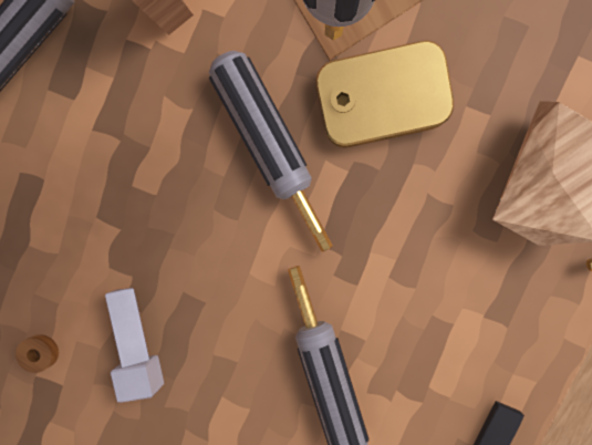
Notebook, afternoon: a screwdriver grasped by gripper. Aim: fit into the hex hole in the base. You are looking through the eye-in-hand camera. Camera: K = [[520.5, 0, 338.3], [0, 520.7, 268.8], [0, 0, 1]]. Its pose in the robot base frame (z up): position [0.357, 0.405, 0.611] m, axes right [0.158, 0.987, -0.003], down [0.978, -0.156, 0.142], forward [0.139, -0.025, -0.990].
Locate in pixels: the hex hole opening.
[343, 99]
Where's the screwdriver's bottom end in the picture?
[333, 30]
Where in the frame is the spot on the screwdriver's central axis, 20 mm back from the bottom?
[336, 8]
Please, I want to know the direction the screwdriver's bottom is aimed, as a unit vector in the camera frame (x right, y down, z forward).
[-0.05, -0.13, 0.99]
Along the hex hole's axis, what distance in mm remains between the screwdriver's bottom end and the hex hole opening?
Unclear from nearly end-on: roughly 60 to 88 mm. A look from the side would help.
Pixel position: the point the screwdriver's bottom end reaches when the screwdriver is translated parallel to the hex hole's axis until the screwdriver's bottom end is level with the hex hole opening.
[335, 83]
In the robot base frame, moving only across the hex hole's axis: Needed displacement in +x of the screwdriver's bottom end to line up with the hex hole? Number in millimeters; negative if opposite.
+8.0
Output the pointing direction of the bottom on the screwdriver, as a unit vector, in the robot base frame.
[0.00, -0.05, -1.00]
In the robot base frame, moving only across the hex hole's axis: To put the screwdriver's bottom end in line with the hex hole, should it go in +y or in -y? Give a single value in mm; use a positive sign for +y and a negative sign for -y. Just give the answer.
+2.4
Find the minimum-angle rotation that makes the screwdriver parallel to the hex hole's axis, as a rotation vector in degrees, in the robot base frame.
[3, 0, 0]
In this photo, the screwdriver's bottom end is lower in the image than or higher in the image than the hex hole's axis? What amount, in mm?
Higher, 7.6 mm
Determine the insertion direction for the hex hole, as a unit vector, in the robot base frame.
[0.00, 0.00, -1.00]
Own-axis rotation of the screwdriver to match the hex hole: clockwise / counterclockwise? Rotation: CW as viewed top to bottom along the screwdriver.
Counterclockwise
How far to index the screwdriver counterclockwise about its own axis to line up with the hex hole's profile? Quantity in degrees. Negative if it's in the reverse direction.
+12
